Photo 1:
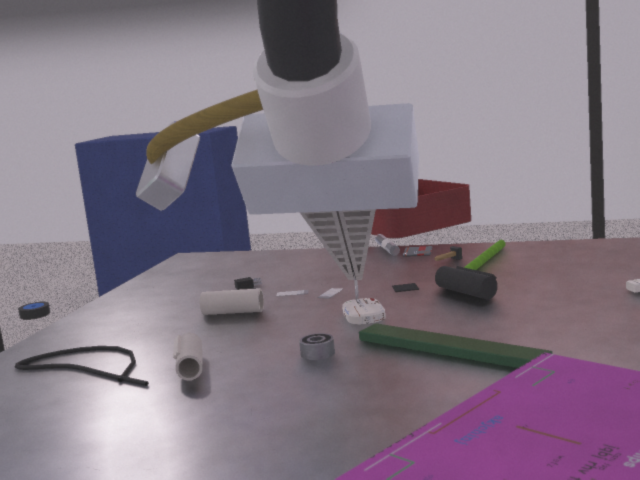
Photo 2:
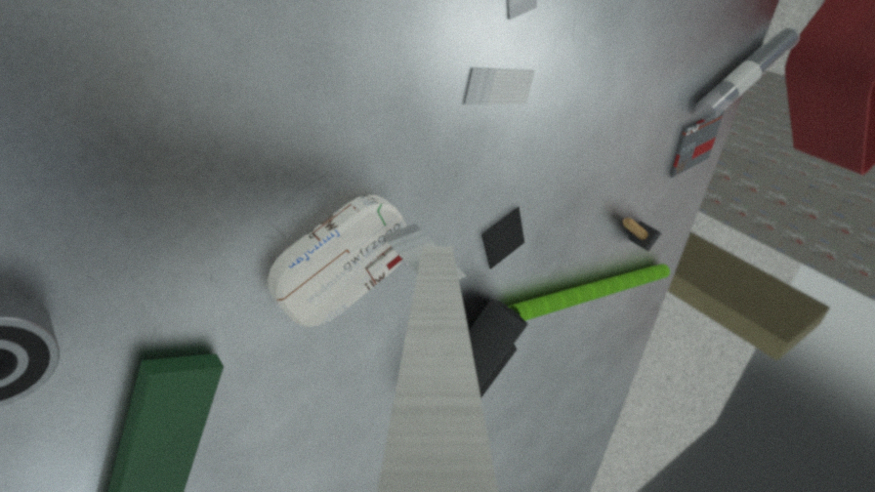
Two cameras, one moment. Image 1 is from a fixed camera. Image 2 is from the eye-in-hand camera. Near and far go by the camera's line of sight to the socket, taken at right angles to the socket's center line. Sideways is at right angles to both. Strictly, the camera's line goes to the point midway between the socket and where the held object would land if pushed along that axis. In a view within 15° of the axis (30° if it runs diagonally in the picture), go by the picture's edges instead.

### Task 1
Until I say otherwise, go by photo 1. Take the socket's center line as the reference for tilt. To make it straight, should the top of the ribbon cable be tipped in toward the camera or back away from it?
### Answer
It should be tipped 5 degrees back away from the camera.
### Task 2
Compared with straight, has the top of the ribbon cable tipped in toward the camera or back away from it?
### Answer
It has tipped 5 degrees in toward the camera.
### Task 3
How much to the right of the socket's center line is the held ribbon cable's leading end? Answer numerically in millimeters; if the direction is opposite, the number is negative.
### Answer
-7.5
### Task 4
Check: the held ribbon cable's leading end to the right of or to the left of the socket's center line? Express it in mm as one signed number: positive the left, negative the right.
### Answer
7.5
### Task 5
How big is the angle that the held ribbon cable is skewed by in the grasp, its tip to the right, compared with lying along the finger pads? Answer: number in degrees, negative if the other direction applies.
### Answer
0
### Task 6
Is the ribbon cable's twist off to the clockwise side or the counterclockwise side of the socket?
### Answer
clockwise
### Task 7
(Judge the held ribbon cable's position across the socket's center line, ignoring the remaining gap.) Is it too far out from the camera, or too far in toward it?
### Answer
Too far out from the camera, 7.8 mm.
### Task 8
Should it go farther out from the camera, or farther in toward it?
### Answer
Farther in toward the camera, 7.8 mm.
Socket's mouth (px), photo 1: [366, 301]
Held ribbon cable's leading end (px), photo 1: [357, 298]
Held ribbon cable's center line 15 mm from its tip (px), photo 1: [355, 281]
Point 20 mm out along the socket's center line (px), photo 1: [364, 278]
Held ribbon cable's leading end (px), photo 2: [399, 230]
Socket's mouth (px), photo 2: [381, 257]
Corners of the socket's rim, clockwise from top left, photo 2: [365, 267], [395, 244], [397, 246], [367, 270]
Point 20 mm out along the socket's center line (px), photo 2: [417, 291]
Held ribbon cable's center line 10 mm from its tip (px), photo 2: [415, 247]
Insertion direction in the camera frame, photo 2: [-0.60, -0.49, 0.63]
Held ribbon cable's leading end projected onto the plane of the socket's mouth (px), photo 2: [397, 228]
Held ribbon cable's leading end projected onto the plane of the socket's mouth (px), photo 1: [357, 299]
